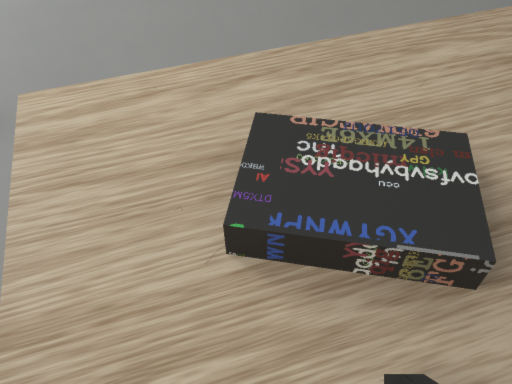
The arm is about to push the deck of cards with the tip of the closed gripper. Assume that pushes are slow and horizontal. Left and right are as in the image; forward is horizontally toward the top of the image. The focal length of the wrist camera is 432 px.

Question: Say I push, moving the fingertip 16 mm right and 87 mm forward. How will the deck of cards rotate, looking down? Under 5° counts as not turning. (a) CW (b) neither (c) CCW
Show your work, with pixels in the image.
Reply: The push goes from (402, 381) to (394, 177).
In the image, it goes mostly up.
The center of mass is at (352, 190).
The push's line passes right of the center of mass.
Pushing up, right of the center of mass, turns it counterclockwise.
Answer: c
